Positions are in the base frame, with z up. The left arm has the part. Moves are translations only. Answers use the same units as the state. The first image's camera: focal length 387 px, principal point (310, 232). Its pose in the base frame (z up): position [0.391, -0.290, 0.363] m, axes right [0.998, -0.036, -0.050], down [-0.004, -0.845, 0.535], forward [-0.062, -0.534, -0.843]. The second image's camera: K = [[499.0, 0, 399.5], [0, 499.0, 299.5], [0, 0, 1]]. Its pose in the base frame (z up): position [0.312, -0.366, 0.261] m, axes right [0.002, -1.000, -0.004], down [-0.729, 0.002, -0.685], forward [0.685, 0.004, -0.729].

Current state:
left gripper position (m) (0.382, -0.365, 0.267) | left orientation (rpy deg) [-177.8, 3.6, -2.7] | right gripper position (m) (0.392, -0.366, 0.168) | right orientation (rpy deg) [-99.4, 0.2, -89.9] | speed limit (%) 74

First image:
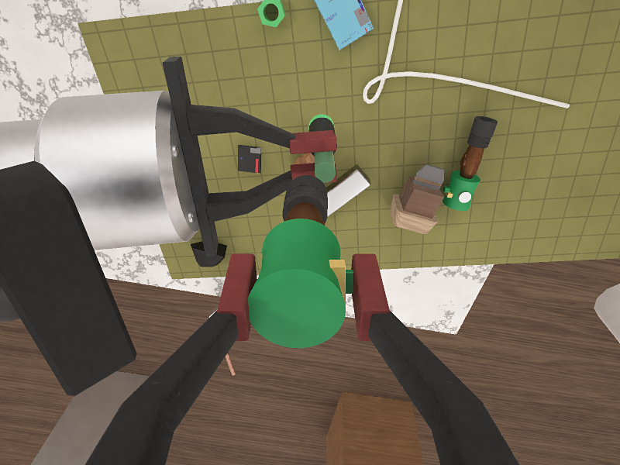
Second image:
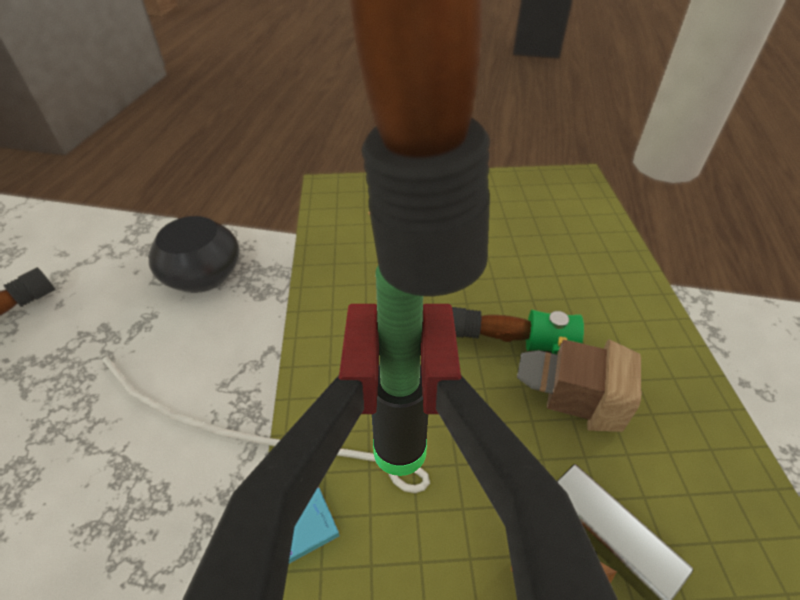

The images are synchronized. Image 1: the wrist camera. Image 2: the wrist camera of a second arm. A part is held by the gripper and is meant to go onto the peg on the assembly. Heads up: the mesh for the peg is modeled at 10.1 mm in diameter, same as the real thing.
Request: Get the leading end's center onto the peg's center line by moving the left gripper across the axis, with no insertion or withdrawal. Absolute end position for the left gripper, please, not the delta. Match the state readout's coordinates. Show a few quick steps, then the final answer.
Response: Now at (0.382, -0.365, 0.267)
Move by (0.009, 0.006, 0.000)
x: 0.382 + 0.009 = 0.391
y: -0.365 + 0.006 = -0.359
z: 0.267 + 0.000 = 0.267
Final answer: (0.391, -0.359, 0.267)
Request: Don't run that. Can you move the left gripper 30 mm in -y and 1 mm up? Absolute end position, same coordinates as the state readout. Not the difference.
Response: (0.382, -0.395, 0.268)
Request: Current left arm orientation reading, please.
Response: [-177.8, 3.6, -2.7]
